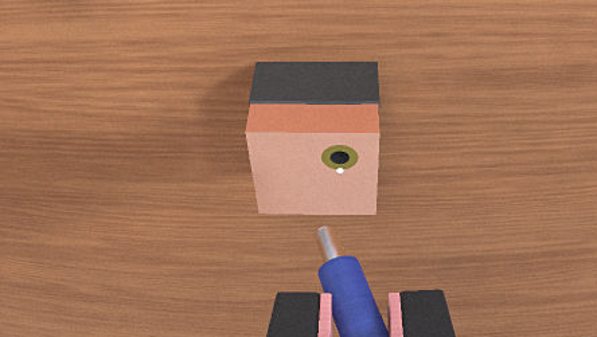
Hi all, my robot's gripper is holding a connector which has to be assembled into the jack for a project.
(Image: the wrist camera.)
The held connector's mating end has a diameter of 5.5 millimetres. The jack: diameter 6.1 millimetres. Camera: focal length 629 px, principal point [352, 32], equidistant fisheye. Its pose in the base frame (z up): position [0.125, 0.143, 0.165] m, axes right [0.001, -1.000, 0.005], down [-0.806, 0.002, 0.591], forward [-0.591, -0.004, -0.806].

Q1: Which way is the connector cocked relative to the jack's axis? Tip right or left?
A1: left
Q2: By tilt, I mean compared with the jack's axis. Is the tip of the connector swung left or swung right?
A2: It's swung left.
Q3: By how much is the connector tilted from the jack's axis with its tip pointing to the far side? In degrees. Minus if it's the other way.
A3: +2
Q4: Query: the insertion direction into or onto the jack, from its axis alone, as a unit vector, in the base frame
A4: [0.00, 0.00, -1.00]
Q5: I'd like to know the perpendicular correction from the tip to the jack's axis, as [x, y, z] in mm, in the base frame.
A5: [-24.6, -2.8, 0.0]
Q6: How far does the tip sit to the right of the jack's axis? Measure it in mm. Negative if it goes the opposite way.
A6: -4
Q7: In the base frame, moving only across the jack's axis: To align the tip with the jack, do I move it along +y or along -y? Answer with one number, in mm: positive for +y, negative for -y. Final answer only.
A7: -3
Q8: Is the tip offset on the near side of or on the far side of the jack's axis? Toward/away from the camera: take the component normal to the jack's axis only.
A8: near side
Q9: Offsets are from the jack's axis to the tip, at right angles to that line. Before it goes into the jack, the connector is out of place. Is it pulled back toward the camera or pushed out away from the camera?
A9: Pulled back
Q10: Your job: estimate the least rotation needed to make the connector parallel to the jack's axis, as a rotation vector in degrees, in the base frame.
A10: [-18, -1, 0]
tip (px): [324, 231]
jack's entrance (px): [339, 157]
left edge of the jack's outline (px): [330, 157]
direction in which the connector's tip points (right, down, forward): [-0.31, -0.55, 0.78]
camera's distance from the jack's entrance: 19.5 cm
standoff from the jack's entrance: 46 mm
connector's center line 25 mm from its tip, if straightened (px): [321, 326]
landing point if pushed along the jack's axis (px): [328, 98]
